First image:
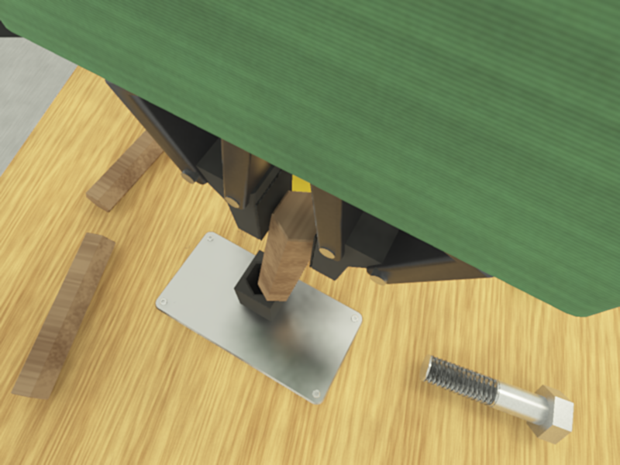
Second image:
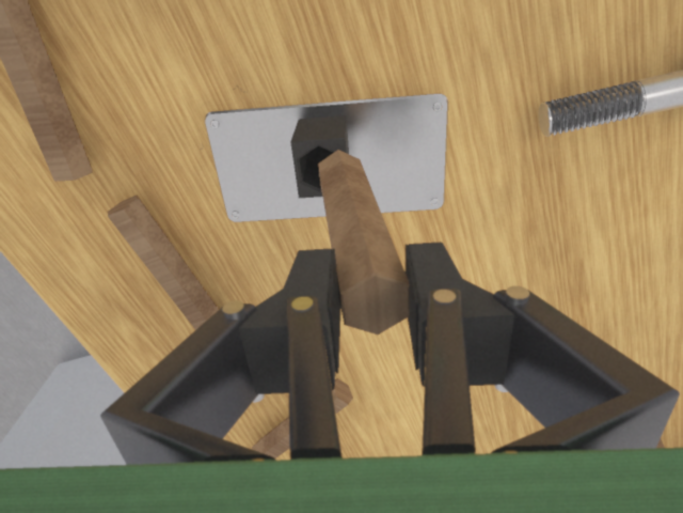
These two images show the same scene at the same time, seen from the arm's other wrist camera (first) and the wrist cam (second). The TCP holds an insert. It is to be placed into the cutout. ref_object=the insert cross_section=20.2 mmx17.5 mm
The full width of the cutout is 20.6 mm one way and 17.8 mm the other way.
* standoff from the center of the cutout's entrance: 3.1 mm
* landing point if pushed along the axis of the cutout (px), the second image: [340, 169]

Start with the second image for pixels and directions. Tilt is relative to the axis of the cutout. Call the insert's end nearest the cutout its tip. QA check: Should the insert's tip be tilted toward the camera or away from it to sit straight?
The tip should be tilted 2° toward the camera.

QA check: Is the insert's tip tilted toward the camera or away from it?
The tip is tilted 2° away from the camera.
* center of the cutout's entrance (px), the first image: [264, 278]

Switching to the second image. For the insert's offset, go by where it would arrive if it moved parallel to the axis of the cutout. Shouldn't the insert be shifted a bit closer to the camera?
No

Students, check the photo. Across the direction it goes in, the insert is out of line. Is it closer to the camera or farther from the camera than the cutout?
Closer
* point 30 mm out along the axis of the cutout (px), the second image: [316, 199]
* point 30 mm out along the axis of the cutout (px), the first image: [261, 259]
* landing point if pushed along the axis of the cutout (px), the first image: [277, 286]
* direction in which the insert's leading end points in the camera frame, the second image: [-0.10, -0.52, 0.85]
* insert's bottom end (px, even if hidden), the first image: [276, 284]
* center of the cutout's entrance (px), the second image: [320, 169]
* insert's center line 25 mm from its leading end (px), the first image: [281, 272]

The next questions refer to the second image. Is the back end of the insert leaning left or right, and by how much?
Right, 7°
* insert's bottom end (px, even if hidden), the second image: [340, 172]
